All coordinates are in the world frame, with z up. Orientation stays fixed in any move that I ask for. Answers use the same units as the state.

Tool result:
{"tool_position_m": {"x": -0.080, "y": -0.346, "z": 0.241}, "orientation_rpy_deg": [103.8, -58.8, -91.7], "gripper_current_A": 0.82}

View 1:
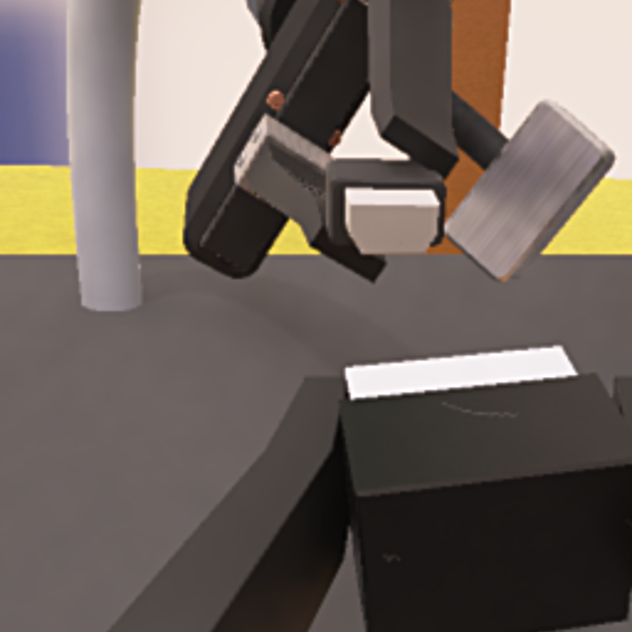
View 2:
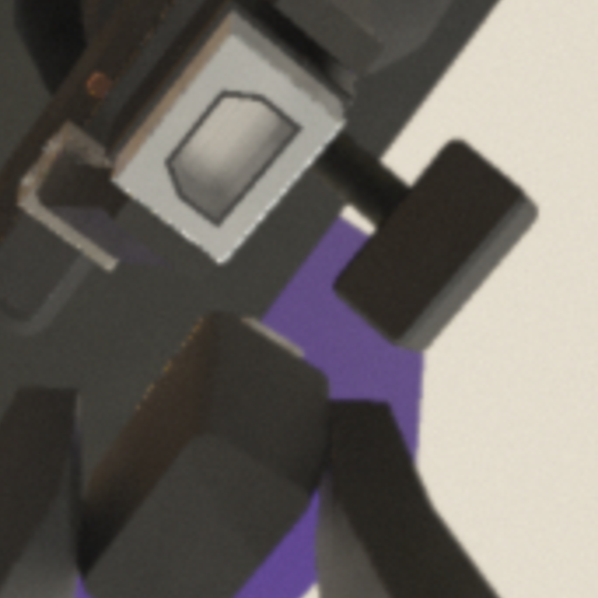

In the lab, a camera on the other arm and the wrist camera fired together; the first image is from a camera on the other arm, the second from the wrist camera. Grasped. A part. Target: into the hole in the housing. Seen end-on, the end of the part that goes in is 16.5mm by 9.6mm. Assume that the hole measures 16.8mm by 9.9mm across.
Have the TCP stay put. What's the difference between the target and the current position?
{"x": 0.000, "y": 0.000, "z": 0.000}
